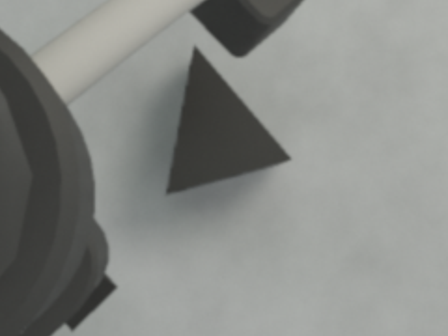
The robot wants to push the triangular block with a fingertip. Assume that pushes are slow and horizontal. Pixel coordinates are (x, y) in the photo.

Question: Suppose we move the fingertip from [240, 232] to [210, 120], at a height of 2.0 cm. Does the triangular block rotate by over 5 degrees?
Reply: No.
